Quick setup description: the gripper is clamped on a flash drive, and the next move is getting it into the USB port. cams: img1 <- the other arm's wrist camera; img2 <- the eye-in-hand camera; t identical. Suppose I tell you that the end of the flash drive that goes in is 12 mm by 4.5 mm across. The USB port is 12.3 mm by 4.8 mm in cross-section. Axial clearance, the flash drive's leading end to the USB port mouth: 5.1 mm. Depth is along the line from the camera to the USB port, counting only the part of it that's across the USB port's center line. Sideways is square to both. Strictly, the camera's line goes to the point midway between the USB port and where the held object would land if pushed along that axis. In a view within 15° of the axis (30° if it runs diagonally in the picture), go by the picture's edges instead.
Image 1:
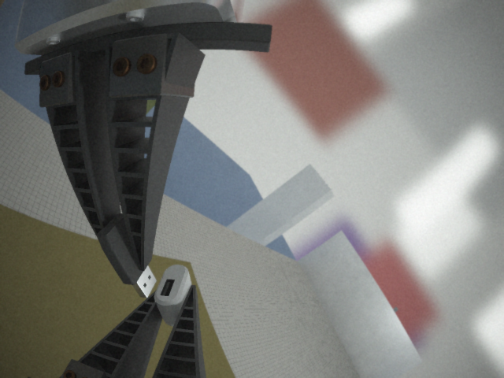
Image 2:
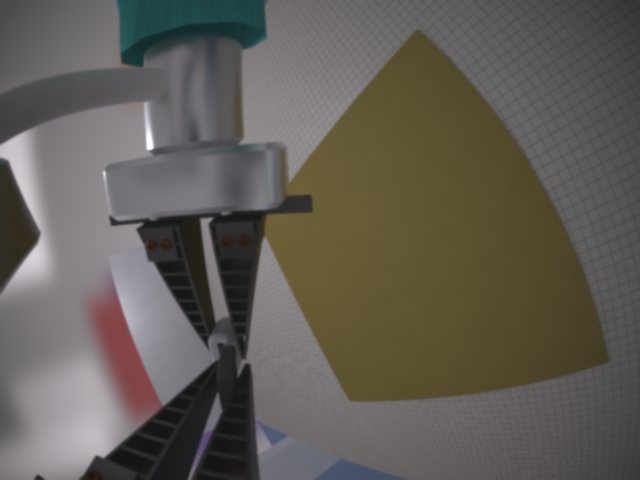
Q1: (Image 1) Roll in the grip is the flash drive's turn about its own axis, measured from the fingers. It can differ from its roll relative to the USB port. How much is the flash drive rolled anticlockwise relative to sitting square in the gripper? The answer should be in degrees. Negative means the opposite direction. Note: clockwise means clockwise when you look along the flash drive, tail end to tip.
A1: -3

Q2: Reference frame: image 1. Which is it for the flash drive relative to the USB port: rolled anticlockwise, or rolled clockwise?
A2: clockwise

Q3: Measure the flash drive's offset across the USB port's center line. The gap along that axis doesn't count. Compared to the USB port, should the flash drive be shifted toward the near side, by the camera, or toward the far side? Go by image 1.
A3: Toward the far side, 2.3 mm.

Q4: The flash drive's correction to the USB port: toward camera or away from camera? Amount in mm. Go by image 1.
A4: Away from camera, 2.3 mm.

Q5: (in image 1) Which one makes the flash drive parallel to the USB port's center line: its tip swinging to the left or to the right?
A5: left

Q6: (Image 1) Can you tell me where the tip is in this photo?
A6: [148, 288]

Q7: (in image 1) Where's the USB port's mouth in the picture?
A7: [167, 287]

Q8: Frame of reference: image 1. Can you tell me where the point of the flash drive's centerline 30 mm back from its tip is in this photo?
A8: [120, 240]

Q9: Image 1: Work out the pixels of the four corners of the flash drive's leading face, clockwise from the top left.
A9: [149, 280], [156, 280], [147, 298], [140, 297]

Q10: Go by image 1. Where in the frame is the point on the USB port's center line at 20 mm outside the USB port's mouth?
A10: [158, 257]

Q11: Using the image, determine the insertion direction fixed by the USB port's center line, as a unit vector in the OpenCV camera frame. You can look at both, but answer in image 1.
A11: [0.00, 0.92, 0.40]

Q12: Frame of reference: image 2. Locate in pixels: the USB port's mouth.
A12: [222, 352]

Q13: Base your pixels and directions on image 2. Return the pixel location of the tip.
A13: [230, 347]

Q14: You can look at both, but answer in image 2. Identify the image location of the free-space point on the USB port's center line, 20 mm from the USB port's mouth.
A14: [214, 375]

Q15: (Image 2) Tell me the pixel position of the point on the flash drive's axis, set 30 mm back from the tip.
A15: [227, 383]

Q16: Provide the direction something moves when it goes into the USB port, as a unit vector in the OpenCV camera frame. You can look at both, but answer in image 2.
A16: [-0.07, -0.28, 0.96]

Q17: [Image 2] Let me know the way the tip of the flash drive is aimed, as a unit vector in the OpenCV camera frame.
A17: [-0.23, -0.22, 0.95]

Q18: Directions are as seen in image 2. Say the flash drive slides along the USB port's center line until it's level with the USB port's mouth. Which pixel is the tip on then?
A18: [232, 341]

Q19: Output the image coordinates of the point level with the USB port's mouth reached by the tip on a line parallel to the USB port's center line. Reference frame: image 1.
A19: [151, 295]

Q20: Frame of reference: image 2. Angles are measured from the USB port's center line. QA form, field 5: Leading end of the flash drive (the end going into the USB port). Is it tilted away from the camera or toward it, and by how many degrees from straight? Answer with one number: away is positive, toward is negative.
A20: 7°

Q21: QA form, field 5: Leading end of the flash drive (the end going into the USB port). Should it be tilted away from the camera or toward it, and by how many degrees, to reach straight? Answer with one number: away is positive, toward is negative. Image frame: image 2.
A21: -7°

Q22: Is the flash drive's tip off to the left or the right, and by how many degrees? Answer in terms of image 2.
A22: The left, 7°

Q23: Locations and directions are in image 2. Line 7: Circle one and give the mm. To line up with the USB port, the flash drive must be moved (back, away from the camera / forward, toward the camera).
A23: Back, away from the camera, 9.5 mm

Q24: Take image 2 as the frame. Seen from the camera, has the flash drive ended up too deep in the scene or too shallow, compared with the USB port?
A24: Too shallow
